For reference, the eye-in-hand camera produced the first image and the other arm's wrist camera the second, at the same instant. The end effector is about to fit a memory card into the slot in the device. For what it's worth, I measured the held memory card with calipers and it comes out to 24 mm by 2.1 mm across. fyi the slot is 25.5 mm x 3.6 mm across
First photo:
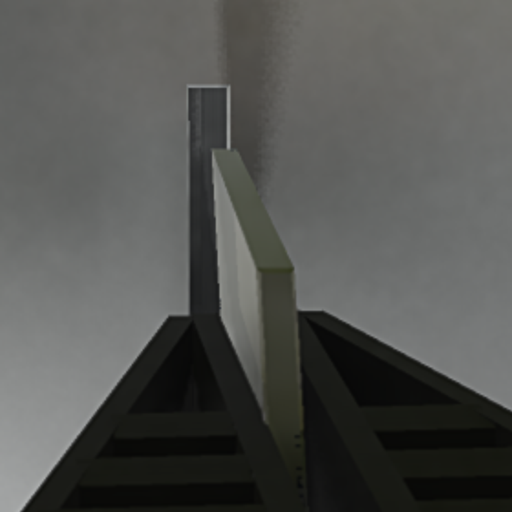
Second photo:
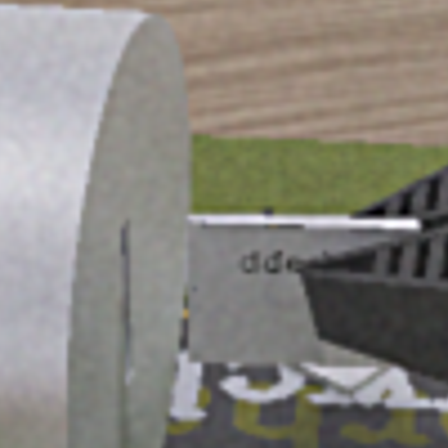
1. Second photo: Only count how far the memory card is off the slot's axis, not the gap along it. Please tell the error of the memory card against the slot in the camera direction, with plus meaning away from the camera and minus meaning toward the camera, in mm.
-1.8 mm

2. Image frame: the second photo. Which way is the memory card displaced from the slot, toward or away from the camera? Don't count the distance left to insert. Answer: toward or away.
toward

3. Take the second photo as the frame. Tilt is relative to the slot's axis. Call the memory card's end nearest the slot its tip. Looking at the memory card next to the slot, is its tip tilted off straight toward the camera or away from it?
Its tip is tilted off toward the camera.

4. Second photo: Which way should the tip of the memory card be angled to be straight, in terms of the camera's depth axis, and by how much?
Away from the camera, 6°

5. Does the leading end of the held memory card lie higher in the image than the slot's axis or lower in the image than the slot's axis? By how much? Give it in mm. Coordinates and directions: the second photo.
Higher, 2.6 mm

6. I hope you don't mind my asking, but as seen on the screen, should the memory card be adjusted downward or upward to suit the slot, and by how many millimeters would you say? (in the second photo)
Downward, 2.6 mm

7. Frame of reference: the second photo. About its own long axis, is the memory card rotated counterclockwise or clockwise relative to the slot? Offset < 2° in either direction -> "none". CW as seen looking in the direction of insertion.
Counterclockwise

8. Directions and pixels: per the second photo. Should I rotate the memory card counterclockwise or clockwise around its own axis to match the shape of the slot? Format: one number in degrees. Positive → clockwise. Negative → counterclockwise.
3

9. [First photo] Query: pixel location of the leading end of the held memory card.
(231, 285)

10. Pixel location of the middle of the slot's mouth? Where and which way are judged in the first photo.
(208, 220)

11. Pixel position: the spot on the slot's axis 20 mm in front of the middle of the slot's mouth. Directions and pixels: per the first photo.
(261, 293)

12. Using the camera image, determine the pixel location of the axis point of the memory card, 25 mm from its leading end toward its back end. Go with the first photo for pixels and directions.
(270, 422)

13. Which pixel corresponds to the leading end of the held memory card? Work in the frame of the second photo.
(187, 290)

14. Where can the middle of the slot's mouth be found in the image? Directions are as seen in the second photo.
(127, 303)

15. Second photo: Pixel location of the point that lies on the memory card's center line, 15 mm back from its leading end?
(293, 292)

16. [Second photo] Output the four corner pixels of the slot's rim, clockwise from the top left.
(127, 219), (132, 370), (126, 384), (121, 231)

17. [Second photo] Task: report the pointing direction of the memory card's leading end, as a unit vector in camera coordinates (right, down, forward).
[-1.00, -0.03, -0.01]

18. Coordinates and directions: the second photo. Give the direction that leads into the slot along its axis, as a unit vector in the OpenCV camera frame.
[-0.99, -0.11, 0.09]

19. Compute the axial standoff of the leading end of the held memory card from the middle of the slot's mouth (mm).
8.9 mm

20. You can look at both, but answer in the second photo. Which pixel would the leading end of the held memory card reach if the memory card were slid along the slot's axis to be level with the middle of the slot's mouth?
(126, 285)

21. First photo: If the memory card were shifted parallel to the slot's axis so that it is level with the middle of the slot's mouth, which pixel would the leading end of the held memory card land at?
(210, 253)

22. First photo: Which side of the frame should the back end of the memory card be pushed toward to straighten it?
Right

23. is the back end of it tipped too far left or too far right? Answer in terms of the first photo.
left
